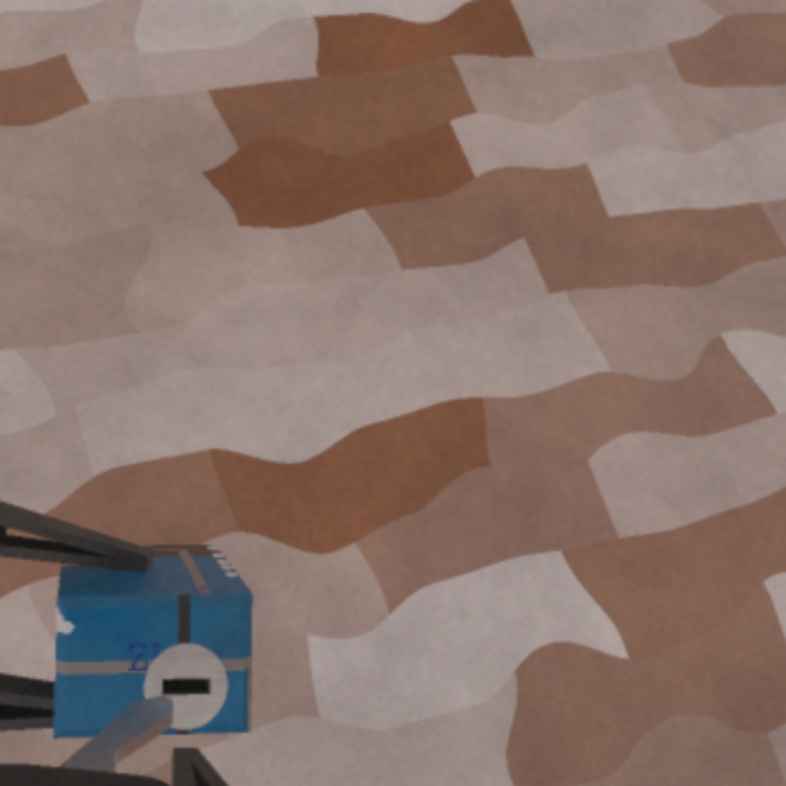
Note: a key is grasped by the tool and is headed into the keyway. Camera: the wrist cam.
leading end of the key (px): [164, 703]
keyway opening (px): [186, 686]
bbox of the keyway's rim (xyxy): [161, 677, 210, 695]
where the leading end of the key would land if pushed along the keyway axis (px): [160, 687]
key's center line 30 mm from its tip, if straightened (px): [180, 771]
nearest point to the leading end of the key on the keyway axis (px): [191, 702]
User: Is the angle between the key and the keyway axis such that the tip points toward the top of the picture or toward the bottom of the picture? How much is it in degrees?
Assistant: up, 1°
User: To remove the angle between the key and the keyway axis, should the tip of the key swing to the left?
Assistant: yes
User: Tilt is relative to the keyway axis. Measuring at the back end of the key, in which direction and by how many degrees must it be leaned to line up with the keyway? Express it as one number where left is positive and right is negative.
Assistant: -22°
